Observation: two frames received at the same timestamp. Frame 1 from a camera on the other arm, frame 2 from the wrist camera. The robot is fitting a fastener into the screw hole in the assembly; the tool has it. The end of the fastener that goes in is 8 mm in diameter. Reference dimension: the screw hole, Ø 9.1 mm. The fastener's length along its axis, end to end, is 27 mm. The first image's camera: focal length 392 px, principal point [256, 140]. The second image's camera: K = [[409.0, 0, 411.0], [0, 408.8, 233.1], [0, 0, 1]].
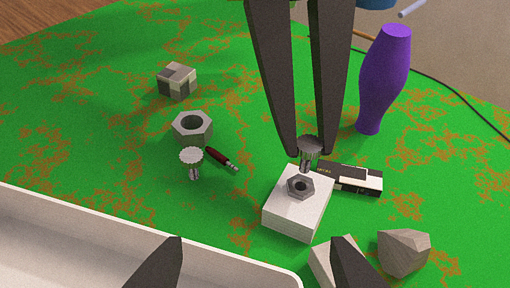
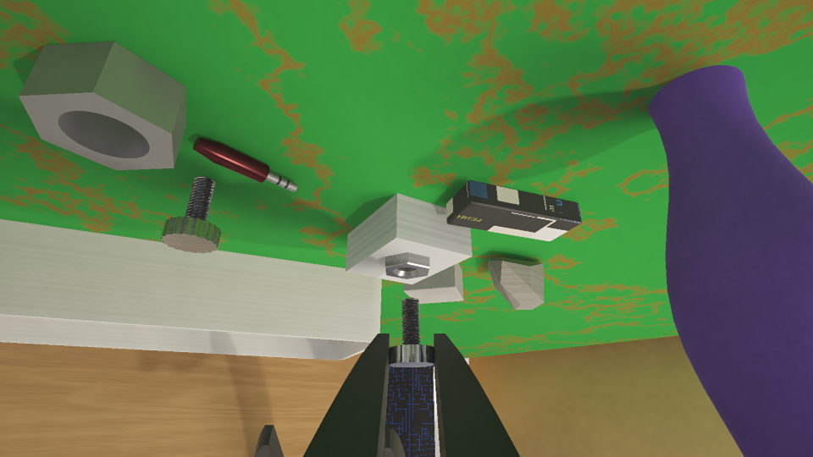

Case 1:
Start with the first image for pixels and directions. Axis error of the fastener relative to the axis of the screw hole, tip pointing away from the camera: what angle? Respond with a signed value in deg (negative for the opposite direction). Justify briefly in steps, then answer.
Tip at [304, 170]
20 mm back along its center line: [308, 150]
If it were straight, that would be at [307, 151]
The difference has a component of 0.1 px further from the camera
At about 1.02 px/mm, that's 0.1 / 1.02 = 0.1 mm
Its tail end leans asin(0.1 / 20) = 0° that way
Final answer: 0

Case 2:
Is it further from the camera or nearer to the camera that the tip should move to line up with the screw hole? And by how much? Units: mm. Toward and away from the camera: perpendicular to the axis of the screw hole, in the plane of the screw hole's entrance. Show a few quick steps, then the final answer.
The first image: tip at [304, 170], screw hole at [300, 184]
The second image: tip at [410, 299], screw hole at [407, 271]
Let g be the gap along the axis, d the offset away from the first image's camera, and s the offset to the right in the first image
s ≈ 0.7 mm
In the first image it looks 10.9 mm out along the axis: 0.64 g + 0.77 d = 10.9
In the second image it looks 12.2 mm out along the axis: 0.95 g - 0.31 d + 0.1 s = 12.2
Solving: g = 13.7 mm, d = 2.8 mm
Final answer: nearer, 2.8 mm

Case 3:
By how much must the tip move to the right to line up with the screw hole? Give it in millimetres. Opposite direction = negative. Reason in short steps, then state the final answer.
Tip at [304, 170], screw hole at [300, 184]
Gap along the axis ≈ 13.7 mm
Pushed straight in, it lands at [302, 182]
Its miss has a component of 0.9 px to the right
Scale that way ≈ 1.34 px/mm
Offset = 0.9 / 1.34 = 0.7 mm
Final answer: -0.7
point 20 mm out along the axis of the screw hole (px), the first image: [303, 166]
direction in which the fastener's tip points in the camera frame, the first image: [-0.05, 0.71, 0.70]
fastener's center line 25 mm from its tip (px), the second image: [411, 358]
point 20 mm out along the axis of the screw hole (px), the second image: [407, 315]
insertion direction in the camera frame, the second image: [0.00, -0.91, 0.41]
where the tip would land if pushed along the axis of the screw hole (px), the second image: [410, 270]

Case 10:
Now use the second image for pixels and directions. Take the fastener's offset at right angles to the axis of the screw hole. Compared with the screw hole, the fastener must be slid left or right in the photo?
Left

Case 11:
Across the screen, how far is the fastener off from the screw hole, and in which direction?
1.5 mm to the right

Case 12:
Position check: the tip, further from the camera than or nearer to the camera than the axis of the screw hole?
nearer

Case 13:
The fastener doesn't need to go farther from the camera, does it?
Yes, it does.
